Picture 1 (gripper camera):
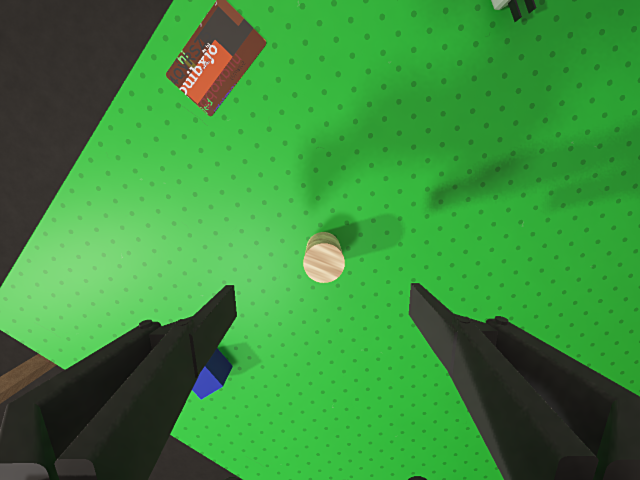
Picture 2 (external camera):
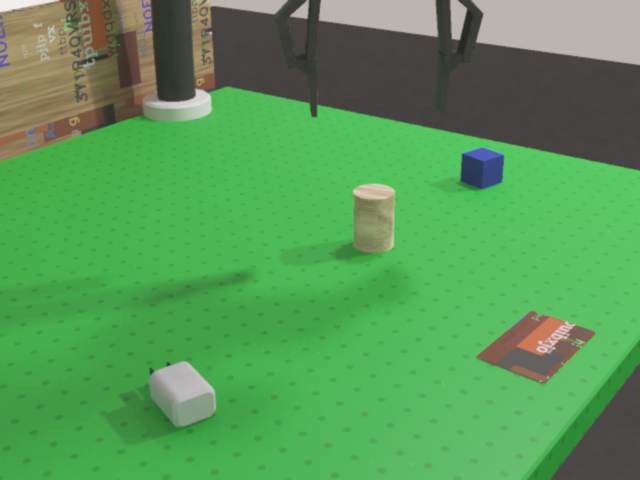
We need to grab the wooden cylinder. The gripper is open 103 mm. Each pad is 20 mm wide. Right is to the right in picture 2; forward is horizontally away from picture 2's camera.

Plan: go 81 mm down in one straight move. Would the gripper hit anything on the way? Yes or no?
No
